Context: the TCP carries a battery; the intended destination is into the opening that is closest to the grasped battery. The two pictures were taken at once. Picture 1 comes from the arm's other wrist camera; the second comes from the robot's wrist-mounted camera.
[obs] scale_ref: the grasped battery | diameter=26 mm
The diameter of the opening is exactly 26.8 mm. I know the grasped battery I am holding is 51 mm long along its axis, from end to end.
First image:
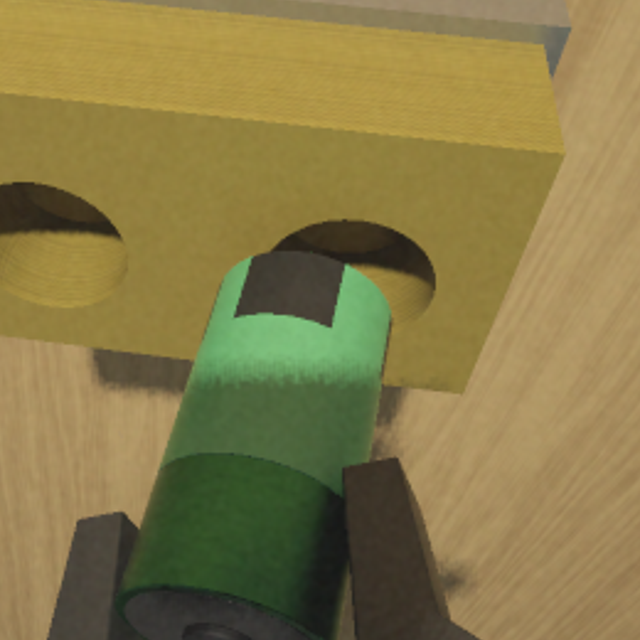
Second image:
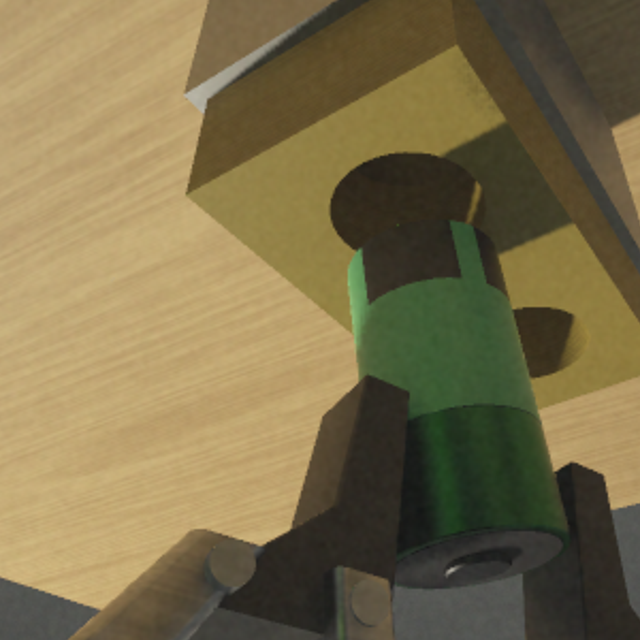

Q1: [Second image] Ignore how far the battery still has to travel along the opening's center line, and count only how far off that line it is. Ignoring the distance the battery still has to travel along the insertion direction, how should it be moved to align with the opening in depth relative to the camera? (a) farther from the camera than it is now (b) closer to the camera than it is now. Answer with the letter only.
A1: b

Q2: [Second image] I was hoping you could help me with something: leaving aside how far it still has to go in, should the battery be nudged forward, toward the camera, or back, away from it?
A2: forward

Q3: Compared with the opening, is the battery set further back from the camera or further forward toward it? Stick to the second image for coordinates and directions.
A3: Further back

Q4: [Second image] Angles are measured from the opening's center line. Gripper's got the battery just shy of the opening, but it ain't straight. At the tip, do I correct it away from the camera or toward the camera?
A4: Away

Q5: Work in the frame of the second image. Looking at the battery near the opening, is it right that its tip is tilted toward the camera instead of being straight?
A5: Yes

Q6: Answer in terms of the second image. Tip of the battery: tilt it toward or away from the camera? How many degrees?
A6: Away, 4°

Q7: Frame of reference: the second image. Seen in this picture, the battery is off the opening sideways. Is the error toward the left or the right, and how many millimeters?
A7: Toward the right, 2.1 mm

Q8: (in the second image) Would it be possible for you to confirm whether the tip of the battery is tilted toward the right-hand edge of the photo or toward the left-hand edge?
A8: It is tilted toward the left-hand edge.
